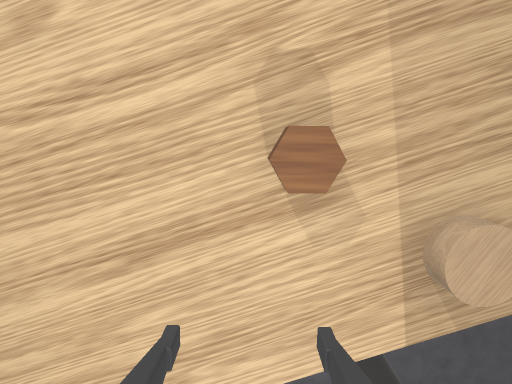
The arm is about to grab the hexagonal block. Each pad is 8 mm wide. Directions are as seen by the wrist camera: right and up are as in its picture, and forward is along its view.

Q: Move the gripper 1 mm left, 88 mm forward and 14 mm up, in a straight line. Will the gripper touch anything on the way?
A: No
